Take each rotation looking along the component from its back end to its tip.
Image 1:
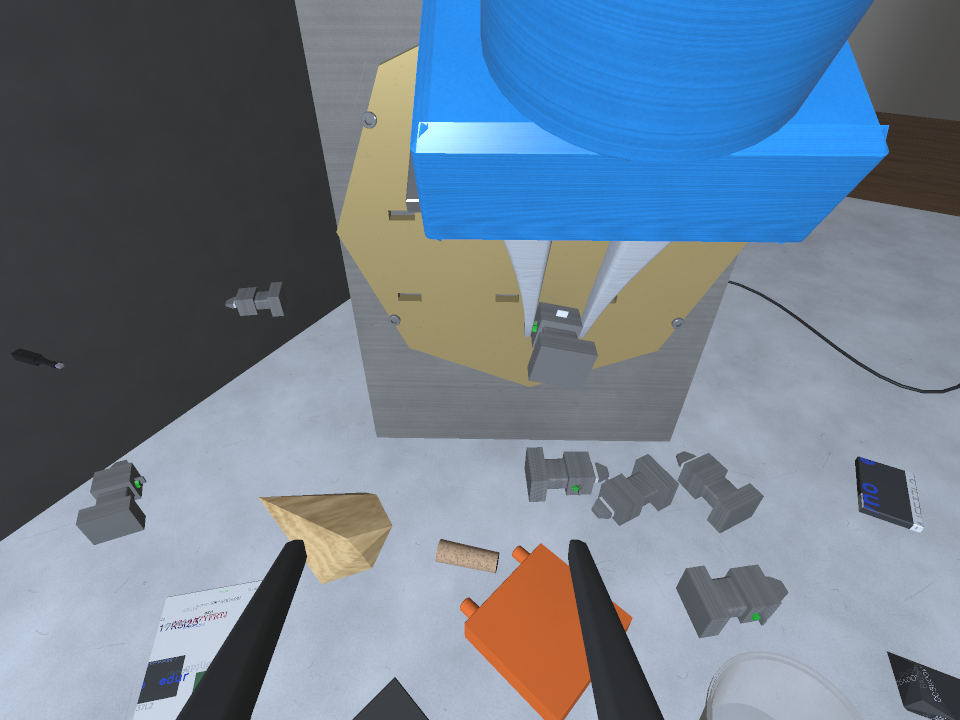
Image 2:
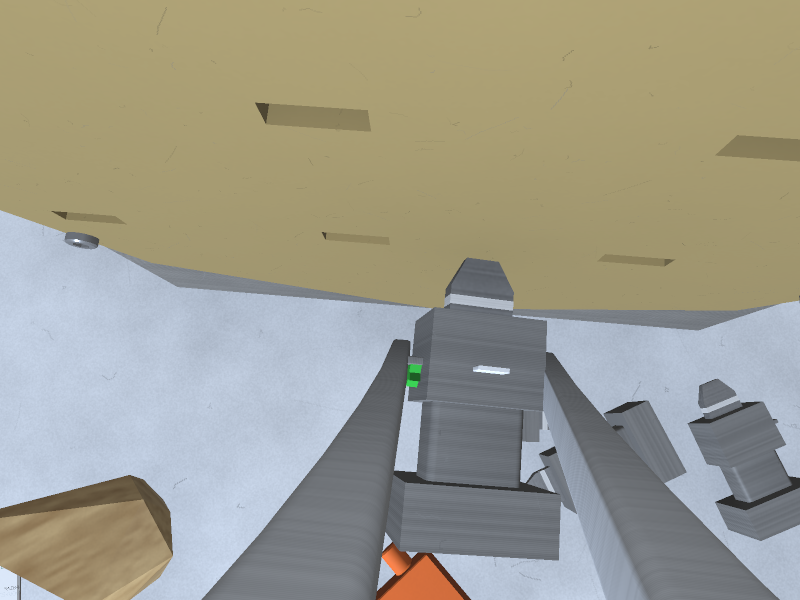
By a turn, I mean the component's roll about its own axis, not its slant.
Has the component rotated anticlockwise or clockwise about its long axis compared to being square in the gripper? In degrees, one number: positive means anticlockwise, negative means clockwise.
-11.6
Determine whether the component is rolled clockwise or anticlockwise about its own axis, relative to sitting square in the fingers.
clockwise
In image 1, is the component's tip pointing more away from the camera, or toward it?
away
